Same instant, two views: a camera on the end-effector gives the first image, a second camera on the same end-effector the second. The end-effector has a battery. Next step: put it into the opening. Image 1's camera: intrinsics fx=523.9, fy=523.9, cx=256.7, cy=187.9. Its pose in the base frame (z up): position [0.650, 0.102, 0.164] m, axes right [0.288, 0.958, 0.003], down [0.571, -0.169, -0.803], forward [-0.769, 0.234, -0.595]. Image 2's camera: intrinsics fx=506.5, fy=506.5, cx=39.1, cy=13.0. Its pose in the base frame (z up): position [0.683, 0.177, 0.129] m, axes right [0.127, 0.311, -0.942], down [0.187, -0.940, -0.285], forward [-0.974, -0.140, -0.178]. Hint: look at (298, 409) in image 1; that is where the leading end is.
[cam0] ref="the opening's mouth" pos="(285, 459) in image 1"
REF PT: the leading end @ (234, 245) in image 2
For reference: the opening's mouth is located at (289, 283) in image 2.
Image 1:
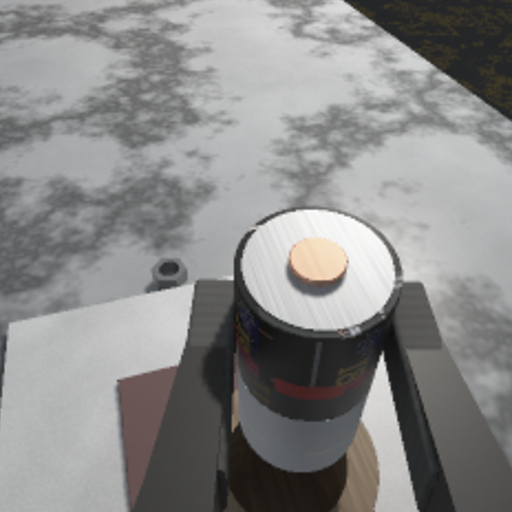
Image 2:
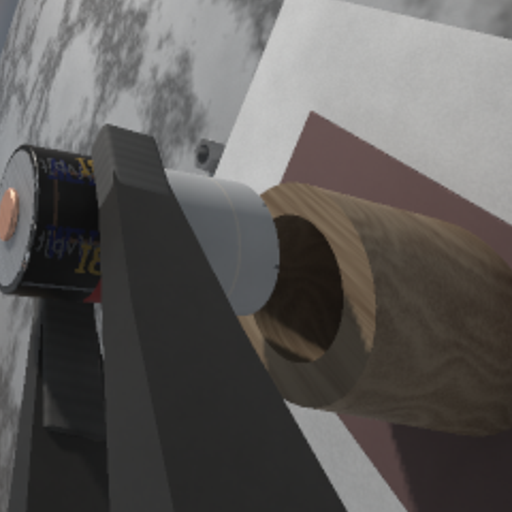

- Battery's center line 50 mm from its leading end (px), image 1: (317, 263)
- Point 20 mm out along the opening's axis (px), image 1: (289, 410)
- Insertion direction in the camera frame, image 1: [0.00, 0.80, 0.60]
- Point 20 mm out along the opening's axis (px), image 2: (206, 265)
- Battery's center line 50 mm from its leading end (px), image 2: (11, 214)
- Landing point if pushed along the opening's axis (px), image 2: (285, 257)
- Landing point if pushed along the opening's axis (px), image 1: (295, 439)
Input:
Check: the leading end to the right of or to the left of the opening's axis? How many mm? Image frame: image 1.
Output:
Right, 2 mm
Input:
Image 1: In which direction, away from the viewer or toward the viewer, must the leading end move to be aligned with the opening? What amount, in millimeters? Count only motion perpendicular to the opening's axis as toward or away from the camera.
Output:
Toward, 5 mm
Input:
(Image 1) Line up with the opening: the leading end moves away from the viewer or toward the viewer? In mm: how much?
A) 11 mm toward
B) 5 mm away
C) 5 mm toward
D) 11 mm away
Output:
C
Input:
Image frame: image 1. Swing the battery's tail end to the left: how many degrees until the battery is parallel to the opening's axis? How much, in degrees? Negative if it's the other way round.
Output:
1
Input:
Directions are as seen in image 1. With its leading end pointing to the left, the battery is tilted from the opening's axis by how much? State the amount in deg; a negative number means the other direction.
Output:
1
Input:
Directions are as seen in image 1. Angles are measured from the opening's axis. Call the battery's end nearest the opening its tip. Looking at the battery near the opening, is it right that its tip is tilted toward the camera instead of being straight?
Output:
No
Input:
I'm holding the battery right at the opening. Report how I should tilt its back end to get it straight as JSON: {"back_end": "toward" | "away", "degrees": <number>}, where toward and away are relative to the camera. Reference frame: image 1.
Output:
{"back_end": "away", "degrees": 6}
